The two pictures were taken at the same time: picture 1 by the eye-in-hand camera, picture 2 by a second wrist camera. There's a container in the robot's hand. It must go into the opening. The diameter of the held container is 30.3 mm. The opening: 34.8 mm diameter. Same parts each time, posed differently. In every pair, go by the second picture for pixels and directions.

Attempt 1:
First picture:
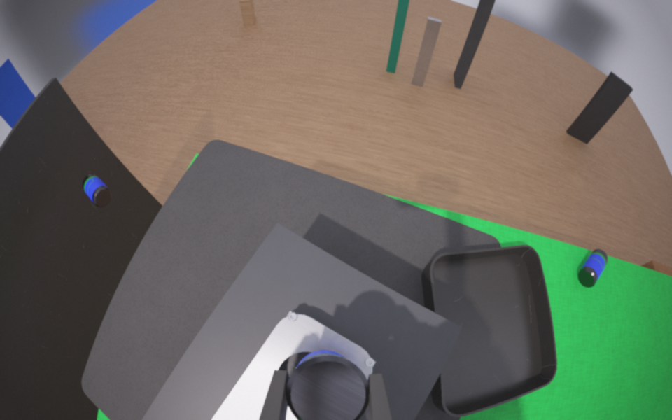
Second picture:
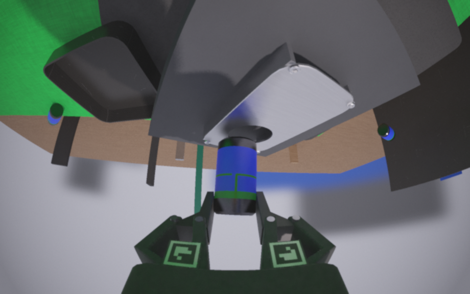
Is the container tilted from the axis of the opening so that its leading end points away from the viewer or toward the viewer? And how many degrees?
0°
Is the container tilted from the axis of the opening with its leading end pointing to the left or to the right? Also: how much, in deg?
3° right
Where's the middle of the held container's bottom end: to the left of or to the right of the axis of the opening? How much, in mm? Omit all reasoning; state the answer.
9.9 mm left
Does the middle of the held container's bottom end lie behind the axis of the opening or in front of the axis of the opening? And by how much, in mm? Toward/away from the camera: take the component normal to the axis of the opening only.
3.9 mm behind
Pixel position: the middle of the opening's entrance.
(250, 135)

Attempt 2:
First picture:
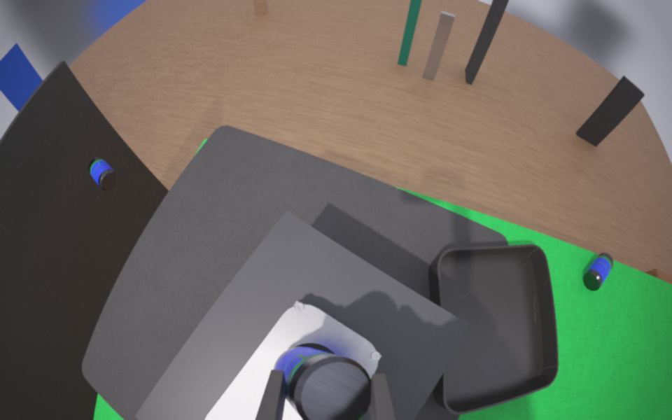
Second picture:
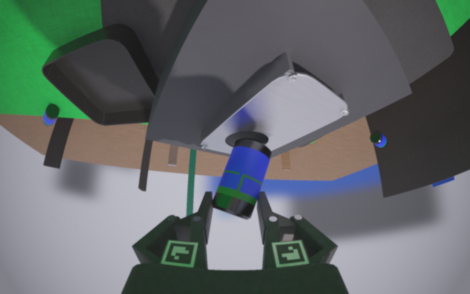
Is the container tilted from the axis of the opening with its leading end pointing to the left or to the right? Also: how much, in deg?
20° right
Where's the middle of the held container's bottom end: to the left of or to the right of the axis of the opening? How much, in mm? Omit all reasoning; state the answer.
5.5 mm right
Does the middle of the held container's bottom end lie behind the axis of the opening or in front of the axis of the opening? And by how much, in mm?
0.8 mm behind
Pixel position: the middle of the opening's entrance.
(246, 141)

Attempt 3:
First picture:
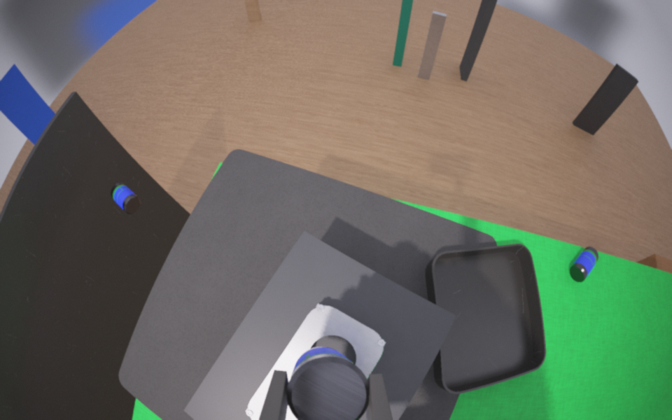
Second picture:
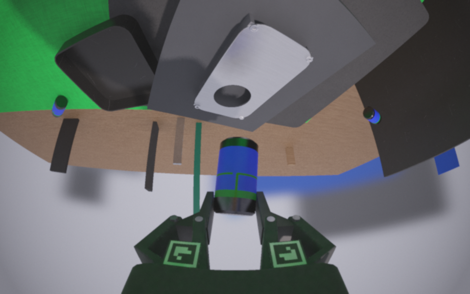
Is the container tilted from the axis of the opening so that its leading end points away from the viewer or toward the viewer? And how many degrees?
0°
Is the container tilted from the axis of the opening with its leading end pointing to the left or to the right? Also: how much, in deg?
6° right
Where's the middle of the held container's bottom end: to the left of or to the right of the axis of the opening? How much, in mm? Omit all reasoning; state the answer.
4.3 mm right
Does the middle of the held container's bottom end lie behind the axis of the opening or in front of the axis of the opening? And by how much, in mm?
3.1 mm in front
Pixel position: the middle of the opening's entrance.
(232, 97)

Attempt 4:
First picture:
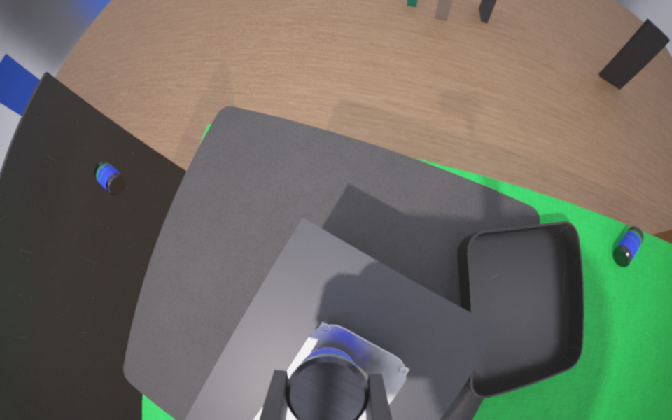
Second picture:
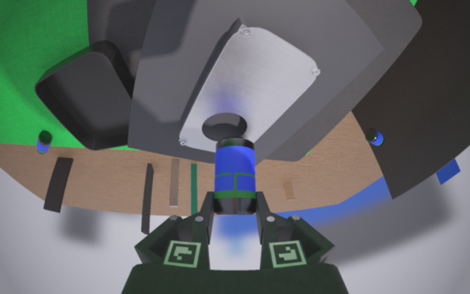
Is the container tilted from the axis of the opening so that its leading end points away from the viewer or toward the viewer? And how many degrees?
12° toward
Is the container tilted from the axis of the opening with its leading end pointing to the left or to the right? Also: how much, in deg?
6° right
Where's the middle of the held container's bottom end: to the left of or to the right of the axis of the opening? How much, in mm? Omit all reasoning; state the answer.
6.7 mm right
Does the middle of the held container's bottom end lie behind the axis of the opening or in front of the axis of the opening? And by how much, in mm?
12.4 mm behind
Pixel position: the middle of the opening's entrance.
(224, 128)
